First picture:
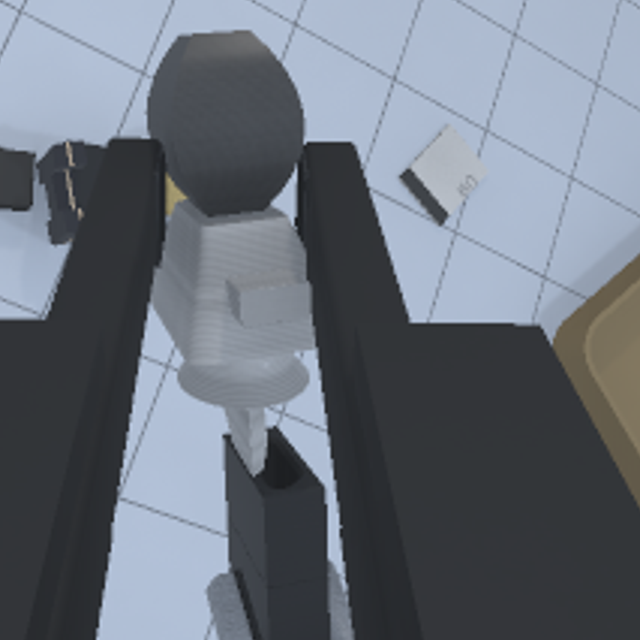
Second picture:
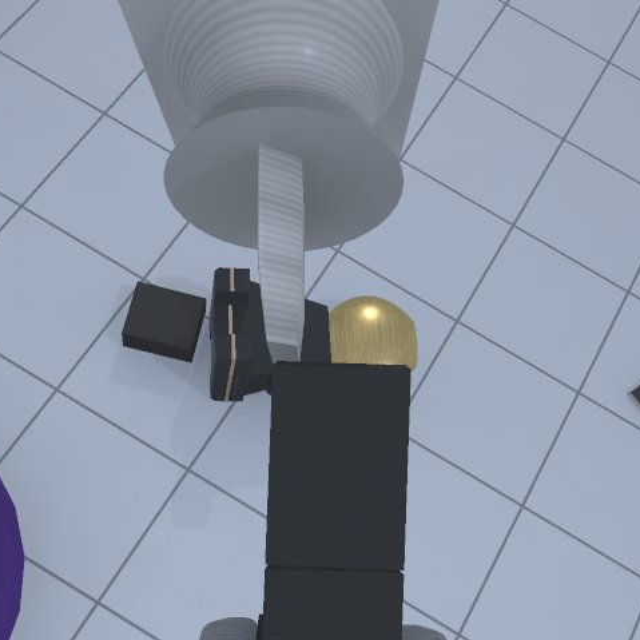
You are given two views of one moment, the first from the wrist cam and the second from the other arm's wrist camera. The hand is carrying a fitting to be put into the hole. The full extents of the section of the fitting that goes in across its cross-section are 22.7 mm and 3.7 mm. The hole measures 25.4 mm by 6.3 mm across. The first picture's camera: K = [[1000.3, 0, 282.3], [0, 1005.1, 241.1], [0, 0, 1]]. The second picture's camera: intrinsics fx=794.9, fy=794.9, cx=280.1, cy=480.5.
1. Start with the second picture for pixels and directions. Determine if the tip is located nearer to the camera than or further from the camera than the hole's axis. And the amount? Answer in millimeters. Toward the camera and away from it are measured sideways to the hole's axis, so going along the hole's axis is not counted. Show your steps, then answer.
The second picture: tip at (284, 357), hole at (334, 388)
The first picture: tip at (249, 457), hole at (271, 457)
Let g be the gap along the axis, d the offset away from the second picture's camera, and s the offset to the right in the second picture
s ≈ -5.1 mm
In the second picture it looks 2.8 mm out along the axis: 0.99 g - 0.14 d = 2.8
In the first picture it looks 0.3 mm out along the axis: 0.92 g + 0.38 d + 0.1 s = 0.3
Solving: g = 2.3 mm, d = -3.5 mm
Answer: 3.5 mm nearer

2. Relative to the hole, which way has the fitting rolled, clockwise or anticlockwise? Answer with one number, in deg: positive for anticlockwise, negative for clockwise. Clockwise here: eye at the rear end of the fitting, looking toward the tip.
-1

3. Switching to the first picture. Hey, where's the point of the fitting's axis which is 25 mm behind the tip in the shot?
(238, 325)

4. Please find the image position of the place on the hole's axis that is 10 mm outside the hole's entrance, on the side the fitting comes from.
(269, 407)

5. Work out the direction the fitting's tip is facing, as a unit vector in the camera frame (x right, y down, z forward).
[0.07, 0.98, 0.21]

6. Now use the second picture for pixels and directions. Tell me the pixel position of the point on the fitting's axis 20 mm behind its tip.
(284, 155)

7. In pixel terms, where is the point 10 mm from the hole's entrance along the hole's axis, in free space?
(337, 291)

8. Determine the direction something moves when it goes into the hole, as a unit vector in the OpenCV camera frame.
[-0.04, 1.00, -0.03]

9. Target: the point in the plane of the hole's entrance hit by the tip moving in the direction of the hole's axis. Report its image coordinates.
(283, 381)

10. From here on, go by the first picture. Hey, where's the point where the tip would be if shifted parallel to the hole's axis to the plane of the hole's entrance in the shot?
(249, 469)
